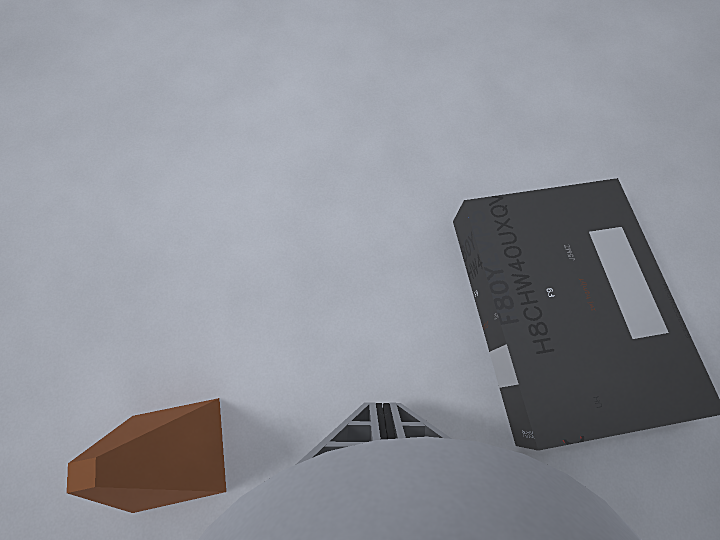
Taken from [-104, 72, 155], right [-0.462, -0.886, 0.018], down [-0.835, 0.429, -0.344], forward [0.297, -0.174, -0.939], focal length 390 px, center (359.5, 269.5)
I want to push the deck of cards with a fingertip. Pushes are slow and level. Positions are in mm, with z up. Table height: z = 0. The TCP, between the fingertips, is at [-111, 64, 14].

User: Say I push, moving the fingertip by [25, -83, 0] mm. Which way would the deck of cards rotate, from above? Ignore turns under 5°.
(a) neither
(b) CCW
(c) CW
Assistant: c

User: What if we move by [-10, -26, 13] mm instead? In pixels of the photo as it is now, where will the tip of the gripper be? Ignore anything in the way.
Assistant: [473, 410]

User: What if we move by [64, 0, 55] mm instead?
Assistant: [277, 184]

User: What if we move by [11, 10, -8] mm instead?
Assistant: [341, 405]

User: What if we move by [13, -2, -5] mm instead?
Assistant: [369, 382]

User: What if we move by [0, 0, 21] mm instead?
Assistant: [387, 420]

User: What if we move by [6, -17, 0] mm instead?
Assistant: [415, 378]

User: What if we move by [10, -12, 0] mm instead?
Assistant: [398, 375]
